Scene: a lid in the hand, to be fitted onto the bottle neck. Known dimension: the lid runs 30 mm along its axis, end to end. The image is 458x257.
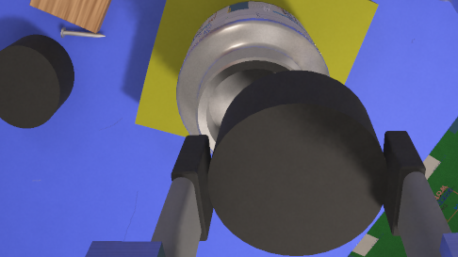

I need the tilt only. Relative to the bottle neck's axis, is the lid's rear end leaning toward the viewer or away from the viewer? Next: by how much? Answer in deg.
Away, 1°
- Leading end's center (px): [296, 143]
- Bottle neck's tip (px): [255, 116]
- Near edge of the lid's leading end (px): [285, 70]
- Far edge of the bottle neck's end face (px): [265, 166]
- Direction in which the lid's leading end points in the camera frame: [-0.05, -0.53, 0.85]
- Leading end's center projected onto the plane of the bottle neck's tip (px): [287, 109]
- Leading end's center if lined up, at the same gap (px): [259, 150]
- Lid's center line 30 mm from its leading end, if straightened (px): [306, 184]
